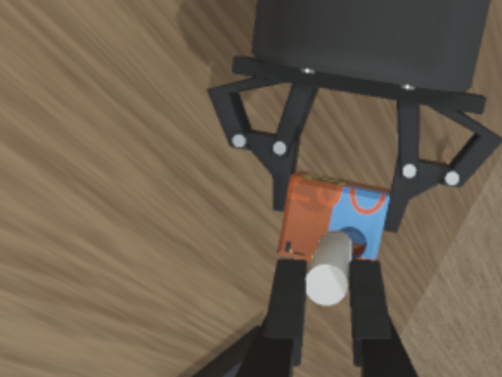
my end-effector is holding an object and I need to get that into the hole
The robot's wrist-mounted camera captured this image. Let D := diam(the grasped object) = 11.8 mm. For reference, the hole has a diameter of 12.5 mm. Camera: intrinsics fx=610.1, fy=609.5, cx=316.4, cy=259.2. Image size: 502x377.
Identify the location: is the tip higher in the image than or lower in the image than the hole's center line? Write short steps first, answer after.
Tip at (335,246), hole at (349,243)
Gap along the axis ≈ 9.6 mm
Pushed straight in, it lands at (338,240)
Its miss has a component of 3.1 px up in the image
Scale that way ≈ 2.71 px/mm
Offset = 3.1 / 2.71 = 1.1 mm
=> Higher
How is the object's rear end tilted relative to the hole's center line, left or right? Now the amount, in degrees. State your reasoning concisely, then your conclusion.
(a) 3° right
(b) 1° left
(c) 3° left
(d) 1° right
Tip at (335,246)
30 mm back along its center line: (329,270)
If it were straight, that would be at (325,267)
The difference has a component of 4.6 px right
At about 3.34 px/mm, that's 4.6 / 3.34 = 1.4 mm
Its rear end leans asin(1.4 / 30) = 3° that way, so its tip points left
=> a
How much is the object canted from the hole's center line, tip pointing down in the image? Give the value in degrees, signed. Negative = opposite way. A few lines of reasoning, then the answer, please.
Tip at (335,246)
30 mm back along its center line: (329,270)
If it were straight, that would be at (325,267)
The difference has a component of 2.5 px down in the image
At about 3.24 px/mm, that's 2.5 / 3.24 = 0.8 mm
Its rear end leans asin(0.8 / 30) = 2° that way, so its tip points up in the image
=> -2
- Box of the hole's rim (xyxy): [332, 226, 366, 260]
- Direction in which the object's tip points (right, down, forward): [0.09, -0.26, 0.96]
